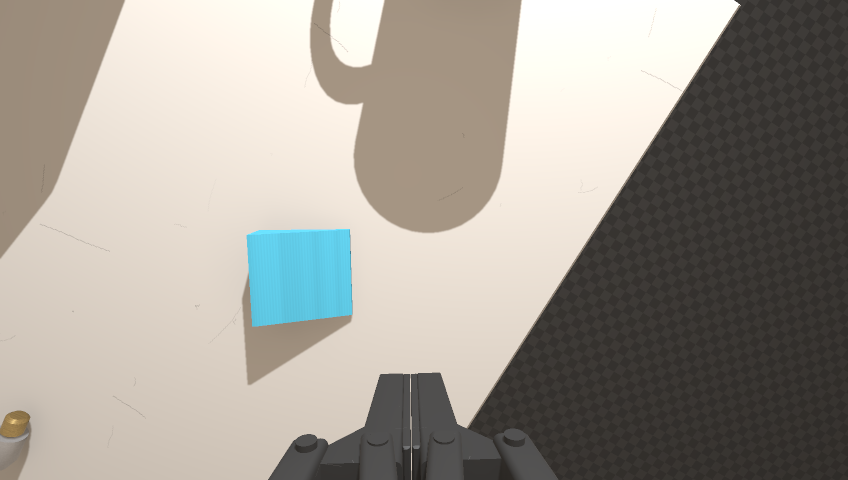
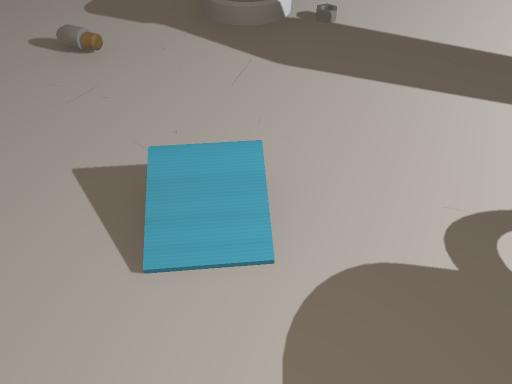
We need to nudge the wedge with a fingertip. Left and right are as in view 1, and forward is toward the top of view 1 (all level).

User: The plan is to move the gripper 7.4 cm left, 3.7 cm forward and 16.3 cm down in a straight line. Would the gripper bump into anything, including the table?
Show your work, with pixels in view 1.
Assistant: Path of the gripper's tip: (410, 404) to (292, 223)
Height above the table: 17.3 cm to 1.0 cm
After 17.5 cm, a finger hits the wedge at (280, 233).
Answer: Yes.
